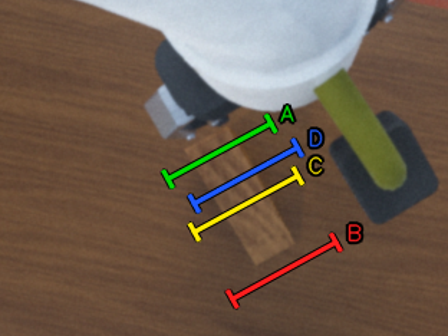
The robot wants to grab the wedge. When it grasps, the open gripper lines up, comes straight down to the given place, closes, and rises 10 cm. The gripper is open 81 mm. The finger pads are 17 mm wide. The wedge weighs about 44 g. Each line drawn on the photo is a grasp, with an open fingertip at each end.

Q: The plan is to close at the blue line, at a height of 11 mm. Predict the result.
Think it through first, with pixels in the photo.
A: Open fingertips: (194, 203) and (297, 147)
Way in: clear.
The fingers overlap it by 26 mm from their tips.
Width at the pads: 30 mm
Once gripped, the pads press on it head-on.
Weight: about 44 g
Center of mass: (234, 181), 0 mm horizontally from the middle of where it's gripped
The pads can hold that.
Answer: It's held firmly, and lifts cleanly.
